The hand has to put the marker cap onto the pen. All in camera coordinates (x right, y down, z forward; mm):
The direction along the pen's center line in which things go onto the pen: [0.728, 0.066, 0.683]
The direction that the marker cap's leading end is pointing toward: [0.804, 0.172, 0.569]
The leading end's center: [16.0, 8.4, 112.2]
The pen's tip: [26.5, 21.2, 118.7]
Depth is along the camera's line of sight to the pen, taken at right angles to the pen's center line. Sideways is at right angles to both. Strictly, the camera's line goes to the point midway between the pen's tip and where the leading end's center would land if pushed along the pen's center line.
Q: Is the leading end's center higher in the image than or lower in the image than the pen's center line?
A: Higher
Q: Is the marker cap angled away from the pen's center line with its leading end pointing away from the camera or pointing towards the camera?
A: Towards
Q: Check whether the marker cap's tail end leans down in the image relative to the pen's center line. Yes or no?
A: No
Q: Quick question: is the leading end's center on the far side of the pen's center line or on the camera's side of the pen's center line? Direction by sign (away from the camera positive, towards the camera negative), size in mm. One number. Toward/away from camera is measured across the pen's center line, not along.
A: +0.9
